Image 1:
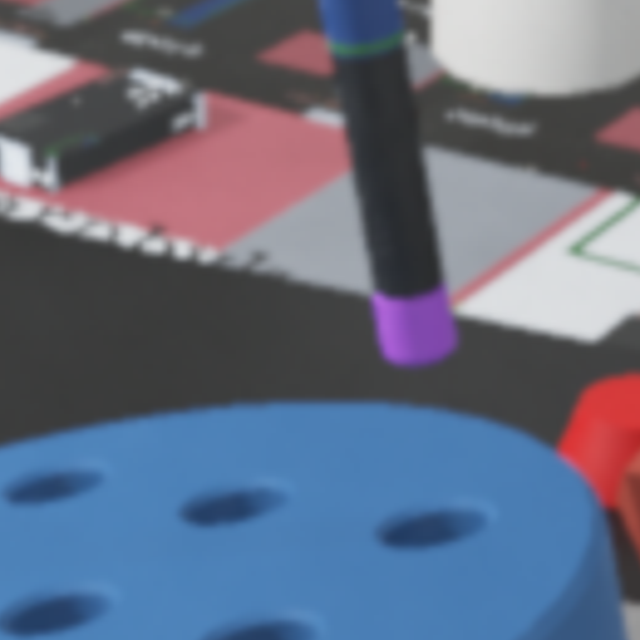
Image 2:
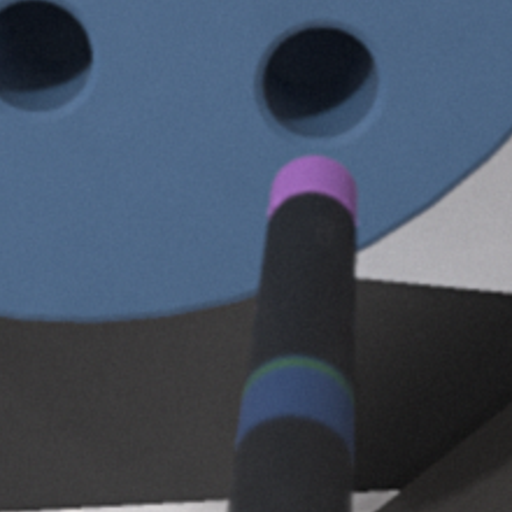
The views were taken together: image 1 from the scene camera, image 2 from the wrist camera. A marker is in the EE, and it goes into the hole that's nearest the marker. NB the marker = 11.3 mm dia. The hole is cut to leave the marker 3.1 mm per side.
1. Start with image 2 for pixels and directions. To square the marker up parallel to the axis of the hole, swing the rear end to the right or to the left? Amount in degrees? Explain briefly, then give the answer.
Leading end at [314, 192]
50 mm back along its center line: [298, 401]
If it were straight, that would be at [349, 353]
The difference has a component of 62.2 px to the left
At about 9.99 px/mm, that's 62.2 / 9.99 = 6.2 mm
Its rear end leans asin(6.2 / 50) = 7° that way, so its leading end points to the right
Answer: right, 7 degrees
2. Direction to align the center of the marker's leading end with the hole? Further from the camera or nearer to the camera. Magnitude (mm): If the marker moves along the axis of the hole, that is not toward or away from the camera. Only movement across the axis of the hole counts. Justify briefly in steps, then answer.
Image 2: leading end at [314, 192], hole at [321, 85]
Image 1: leading end at [421, 351], hole at [435, 523]
Let g be the gap along the axis, d the offset away from image 2's camera, and s the offset to the right in image 2
s ≈ -4.5 mm
In image 2 it looks 13.2 mm out along the axis: 0.26 g + 0.96 d + 0.04 s = 13.2
In image 1 it looks 26.3 mm out along the axis: 0.93 g - 0.13 d + 0.33 s = 26.3
Solving: g = 30.7 mm, d = 5.6 mm
Answer: nearer, 5.6 mm
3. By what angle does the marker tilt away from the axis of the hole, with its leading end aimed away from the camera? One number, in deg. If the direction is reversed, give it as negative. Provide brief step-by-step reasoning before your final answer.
If it were straight, the marker would be seen about 19° from end-on
It's seen about 25° from end-on
Its rear end leans 25 - 19 = 6° further from the camera, so its leading end points nearer to the camera
Answer: -6
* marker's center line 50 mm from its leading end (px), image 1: [367, 44]
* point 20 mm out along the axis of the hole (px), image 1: [410, 407]
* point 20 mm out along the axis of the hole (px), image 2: [331, 122]
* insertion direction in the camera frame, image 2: [0.05, -0.35, 0.94]
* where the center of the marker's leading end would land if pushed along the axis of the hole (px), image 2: [300, 127]
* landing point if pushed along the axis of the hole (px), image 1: [459, 532]
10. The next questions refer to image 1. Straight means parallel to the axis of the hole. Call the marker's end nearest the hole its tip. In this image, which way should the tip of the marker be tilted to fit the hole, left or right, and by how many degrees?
Right, 2 degrees
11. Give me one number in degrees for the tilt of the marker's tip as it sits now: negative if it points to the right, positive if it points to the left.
+2°
